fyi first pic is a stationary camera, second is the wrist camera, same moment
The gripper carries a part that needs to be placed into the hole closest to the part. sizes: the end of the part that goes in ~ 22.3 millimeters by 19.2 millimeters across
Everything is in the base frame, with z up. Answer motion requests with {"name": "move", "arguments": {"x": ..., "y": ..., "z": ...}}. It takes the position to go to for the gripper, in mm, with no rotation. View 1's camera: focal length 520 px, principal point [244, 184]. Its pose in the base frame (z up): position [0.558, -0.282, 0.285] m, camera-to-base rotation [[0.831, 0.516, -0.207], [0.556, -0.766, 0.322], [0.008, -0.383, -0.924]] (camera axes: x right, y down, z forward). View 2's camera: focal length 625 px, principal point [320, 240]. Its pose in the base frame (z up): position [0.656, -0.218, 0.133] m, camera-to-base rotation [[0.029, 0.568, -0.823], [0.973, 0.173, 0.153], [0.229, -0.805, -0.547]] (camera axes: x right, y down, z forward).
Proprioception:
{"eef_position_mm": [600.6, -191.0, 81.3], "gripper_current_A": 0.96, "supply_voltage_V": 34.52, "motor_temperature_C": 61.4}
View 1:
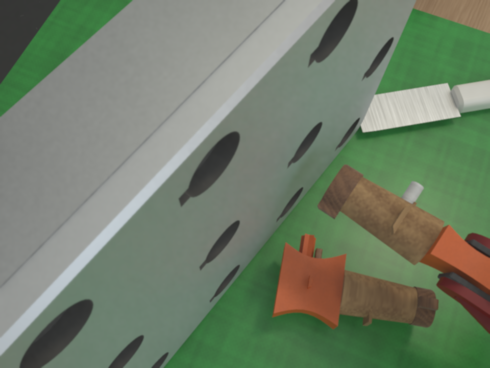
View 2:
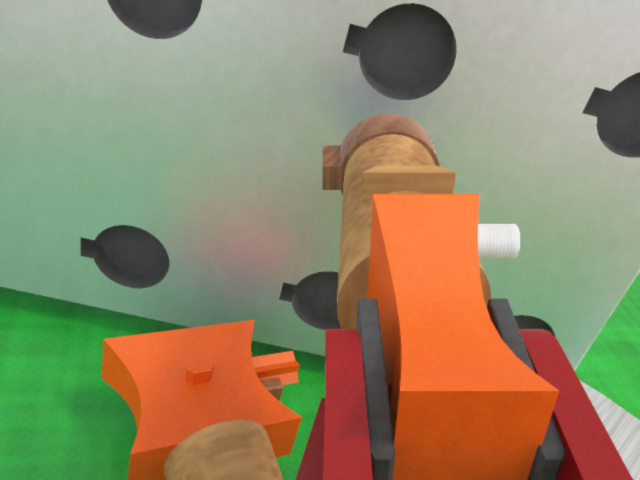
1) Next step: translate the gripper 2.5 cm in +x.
{"name": "move", "arguments": {"x": 625.6, "y": -191.0, "z": 81.3}}

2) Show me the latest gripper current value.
0.96 A
